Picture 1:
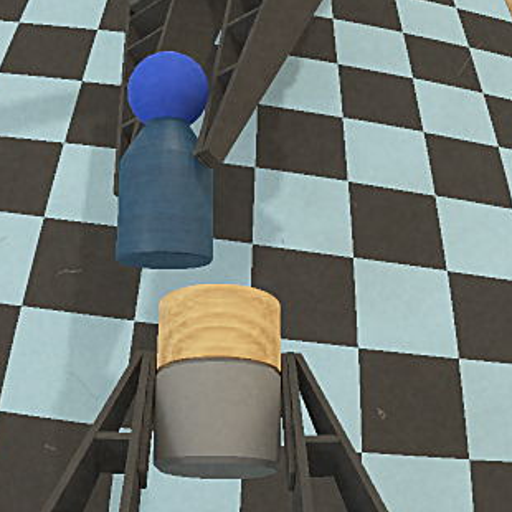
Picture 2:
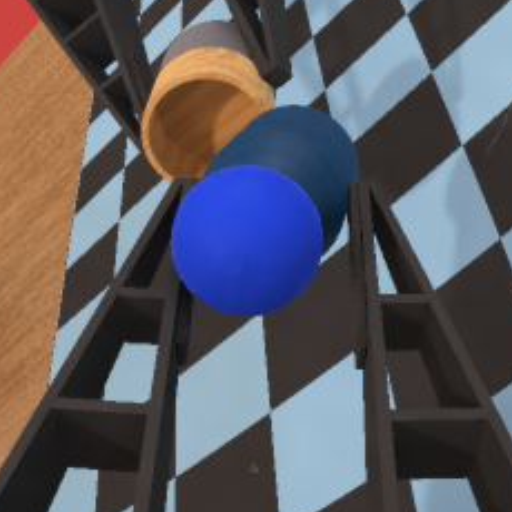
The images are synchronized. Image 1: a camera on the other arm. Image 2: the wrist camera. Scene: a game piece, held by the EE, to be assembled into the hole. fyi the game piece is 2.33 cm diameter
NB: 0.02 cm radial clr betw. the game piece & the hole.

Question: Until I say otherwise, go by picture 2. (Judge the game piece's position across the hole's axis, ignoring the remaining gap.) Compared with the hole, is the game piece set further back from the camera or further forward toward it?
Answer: Further forward
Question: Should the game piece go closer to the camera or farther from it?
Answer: Farther
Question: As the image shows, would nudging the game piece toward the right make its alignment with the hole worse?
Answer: Yes
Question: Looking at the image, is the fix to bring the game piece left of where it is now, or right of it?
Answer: The fix is to bring it left.
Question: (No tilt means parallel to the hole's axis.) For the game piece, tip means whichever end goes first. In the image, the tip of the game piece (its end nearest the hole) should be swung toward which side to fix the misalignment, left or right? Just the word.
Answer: left
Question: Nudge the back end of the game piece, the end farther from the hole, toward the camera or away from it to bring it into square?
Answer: Away from it
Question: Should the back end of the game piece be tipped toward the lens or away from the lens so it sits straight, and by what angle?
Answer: Away from the lens, 11°
